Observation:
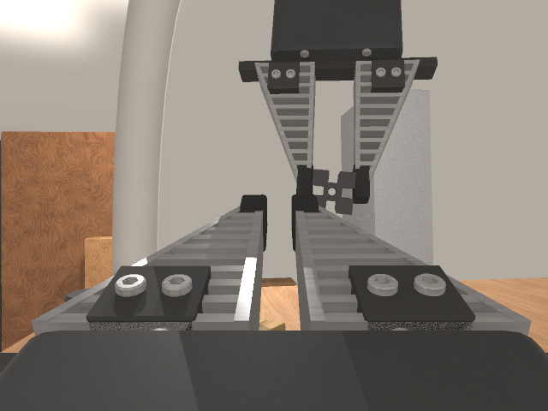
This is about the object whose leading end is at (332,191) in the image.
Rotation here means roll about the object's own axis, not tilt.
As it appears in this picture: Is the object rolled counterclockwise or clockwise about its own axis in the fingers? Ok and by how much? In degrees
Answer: Clockwise, 4°

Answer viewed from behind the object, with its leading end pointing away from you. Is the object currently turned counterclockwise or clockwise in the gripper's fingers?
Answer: Counterclockwise

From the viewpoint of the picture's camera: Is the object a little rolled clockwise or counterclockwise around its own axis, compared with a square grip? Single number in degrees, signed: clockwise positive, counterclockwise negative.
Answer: 4
